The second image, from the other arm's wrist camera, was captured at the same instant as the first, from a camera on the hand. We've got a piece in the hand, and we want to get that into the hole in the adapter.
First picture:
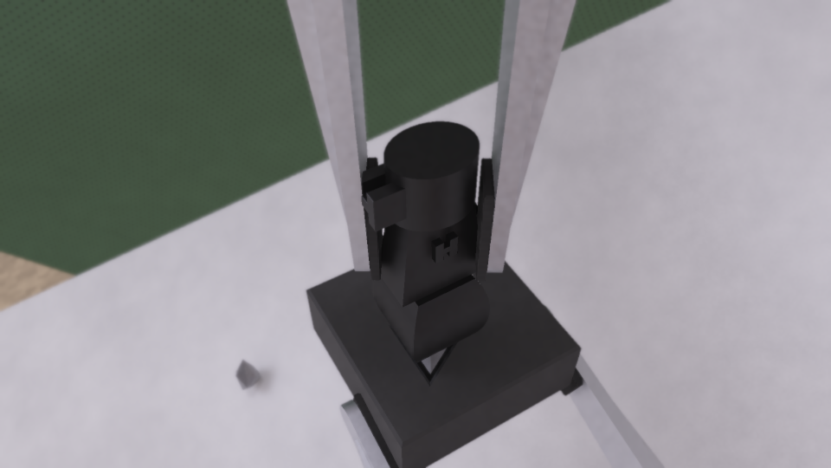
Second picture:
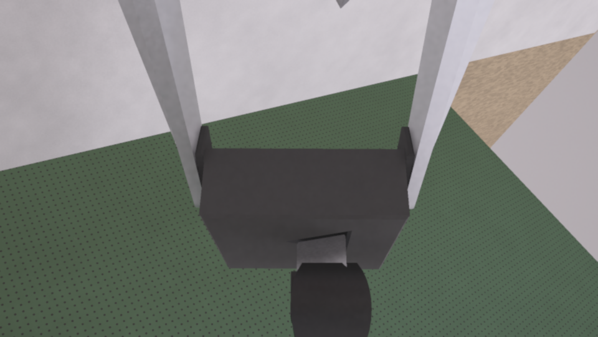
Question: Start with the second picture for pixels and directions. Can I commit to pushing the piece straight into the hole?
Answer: Yes. It's lined up and straight, so slide it straight in.
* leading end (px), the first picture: x=429, y=344
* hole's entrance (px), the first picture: x=429, y=344
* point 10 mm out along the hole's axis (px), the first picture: x=429, y=316
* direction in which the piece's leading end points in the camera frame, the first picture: [0.01, 0.66, 0.75]
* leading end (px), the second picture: x=327, y=242
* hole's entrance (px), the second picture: x=327, y=241
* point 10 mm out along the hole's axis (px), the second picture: x=328, y=284
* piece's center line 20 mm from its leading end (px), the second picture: x=329, y=331
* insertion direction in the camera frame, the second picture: [0.01, -0.91, 0.42]
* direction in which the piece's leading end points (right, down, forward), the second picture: [0.00, -0.91, 0.42]
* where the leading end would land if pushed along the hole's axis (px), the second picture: x=327, y=241
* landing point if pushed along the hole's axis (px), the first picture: x=429, y=345
